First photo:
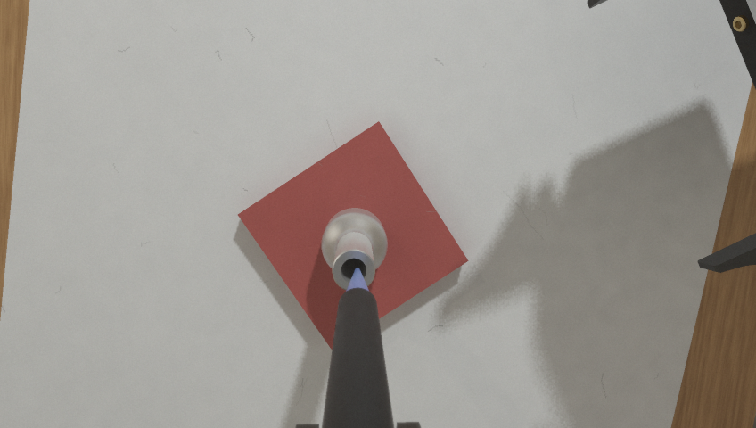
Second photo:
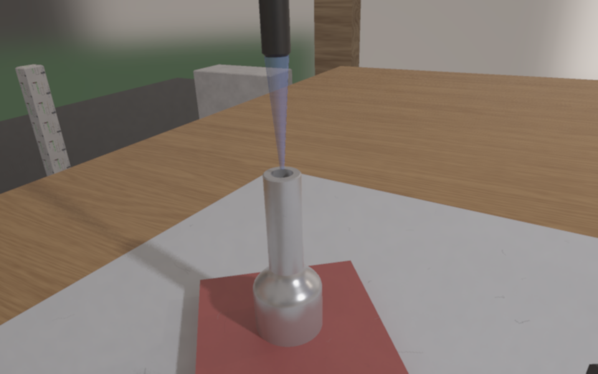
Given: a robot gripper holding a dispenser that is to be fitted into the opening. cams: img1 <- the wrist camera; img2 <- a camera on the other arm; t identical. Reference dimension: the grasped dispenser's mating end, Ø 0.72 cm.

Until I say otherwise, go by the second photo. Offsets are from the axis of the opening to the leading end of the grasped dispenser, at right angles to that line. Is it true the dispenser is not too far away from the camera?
Yes
